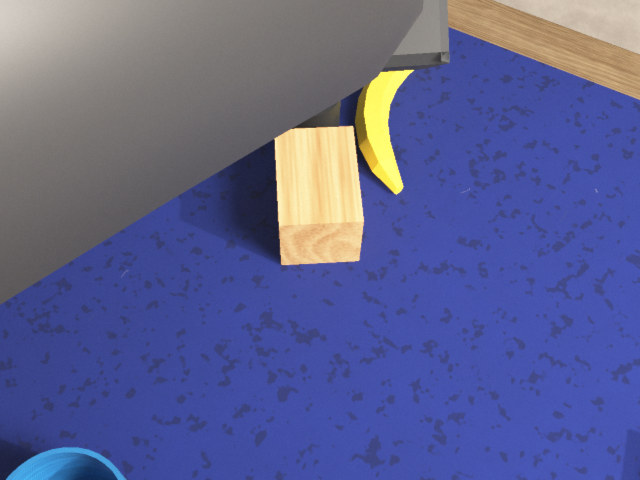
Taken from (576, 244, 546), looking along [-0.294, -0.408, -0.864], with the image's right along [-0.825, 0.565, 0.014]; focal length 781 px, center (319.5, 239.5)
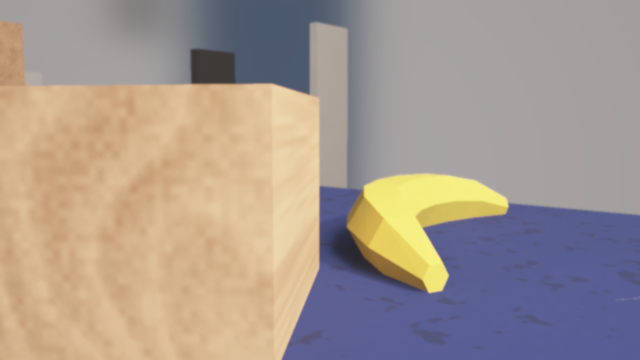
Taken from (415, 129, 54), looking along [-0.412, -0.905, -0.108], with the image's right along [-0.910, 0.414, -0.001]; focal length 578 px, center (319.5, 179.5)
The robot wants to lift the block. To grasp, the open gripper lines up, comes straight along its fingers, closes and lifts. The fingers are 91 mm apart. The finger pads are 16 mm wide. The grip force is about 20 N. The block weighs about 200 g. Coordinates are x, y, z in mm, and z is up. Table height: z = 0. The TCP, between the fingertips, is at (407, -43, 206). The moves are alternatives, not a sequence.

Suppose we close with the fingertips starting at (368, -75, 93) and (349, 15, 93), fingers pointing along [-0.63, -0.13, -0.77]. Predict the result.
The fingers miss it, and close on air.

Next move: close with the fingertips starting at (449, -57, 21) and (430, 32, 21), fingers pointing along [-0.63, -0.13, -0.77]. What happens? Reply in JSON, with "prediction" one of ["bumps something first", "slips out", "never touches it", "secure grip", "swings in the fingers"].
{"prediction": "never touches it"}

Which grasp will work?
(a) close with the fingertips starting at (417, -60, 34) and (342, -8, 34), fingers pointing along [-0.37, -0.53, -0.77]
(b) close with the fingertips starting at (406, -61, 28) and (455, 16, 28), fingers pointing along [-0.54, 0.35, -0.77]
(a)

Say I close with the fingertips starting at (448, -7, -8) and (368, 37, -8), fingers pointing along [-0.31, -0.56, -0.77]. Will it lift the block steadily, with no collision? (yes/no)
no
